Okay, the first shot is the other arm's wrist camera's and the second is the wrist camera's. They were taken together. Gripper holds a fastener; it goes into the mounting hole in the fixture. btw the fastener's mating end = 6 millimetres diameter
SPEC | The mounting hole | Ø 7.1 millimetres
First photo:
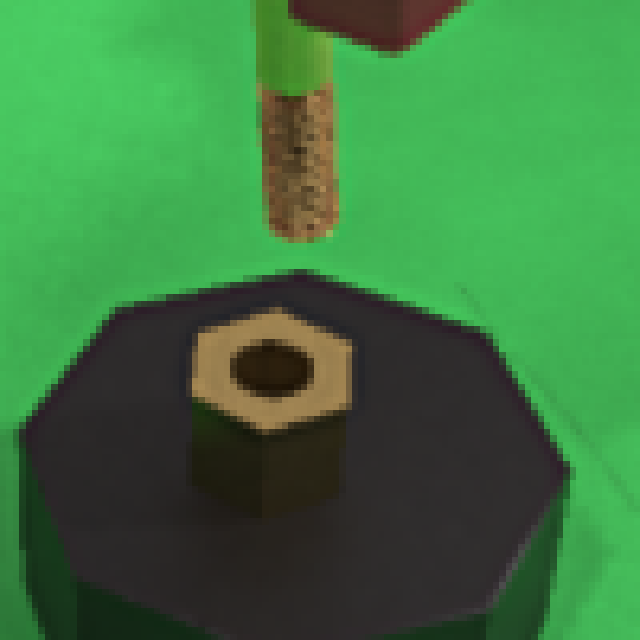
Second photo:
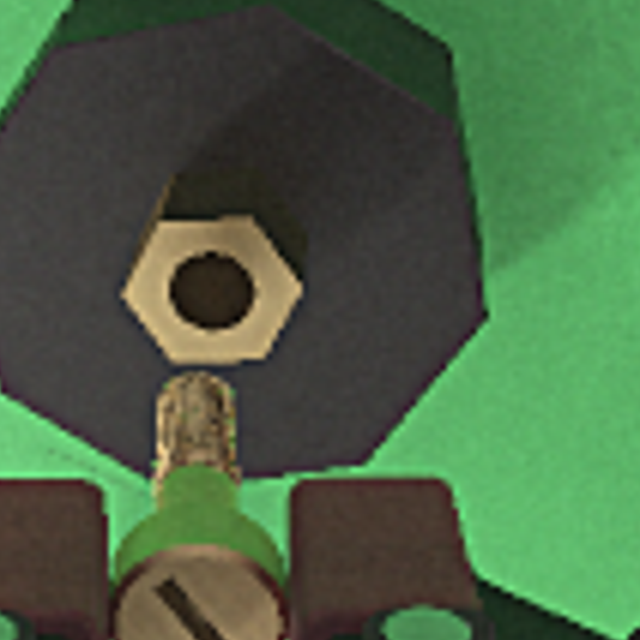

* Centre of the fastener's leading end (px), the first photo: (302, 221)
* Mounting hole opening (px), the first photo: (271, 369)
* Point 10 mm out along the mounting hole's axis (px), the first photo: (277, 278)
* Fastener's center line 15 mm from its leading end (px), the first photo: (294, 66)
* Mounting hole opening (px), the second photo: (211, 292)
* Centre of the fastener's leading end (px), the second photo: (195, 405)
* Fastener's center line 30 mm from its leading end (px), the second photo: (198, 624)
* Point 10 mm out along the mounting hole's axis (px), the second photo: (201, 347)
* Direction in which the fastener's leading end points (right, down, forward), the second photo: [0.06, -0.47, 0.88]
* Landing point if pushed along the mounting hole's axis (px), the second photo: (210, 323)
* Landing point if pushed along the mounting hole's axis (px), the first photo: (293, 351)
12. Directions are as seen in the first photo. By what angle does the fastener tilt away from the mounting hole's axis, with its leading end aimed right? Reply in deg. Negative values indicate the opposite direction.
5
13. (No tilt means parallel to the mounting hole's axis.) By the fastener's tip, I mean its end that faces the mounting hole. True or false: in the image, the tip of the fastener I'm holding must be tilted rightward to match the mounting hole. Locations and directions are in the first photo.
False
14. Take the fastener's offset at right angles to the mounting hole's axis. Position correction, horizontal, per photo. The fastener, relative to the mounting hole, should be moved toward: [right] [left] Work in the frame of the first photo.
Left
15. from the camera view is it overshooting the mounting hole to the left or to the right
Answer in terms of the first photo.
to the right
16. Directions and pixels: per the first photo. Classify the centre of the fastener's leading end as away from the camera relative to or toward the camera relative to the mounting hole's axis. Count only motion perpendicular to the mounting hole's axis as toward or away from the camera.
Away
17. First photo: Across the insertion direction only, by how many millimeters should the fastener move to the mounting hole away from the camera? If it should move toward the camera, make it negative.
-2.3 mm
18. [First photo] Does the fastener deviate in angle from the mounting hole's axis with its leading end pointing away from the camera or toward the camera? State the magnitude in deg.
Toward, 2 degrees
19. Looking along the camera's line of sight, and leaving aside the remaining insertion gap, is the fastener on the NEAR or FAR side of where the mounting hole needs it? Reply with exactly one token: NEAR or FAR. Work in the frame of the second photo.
FAR
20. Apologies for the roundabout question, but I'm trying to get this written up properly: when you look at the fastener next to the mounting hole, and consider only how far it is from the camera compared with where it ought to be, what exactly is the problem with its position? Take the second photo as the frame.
It's too far from the camera
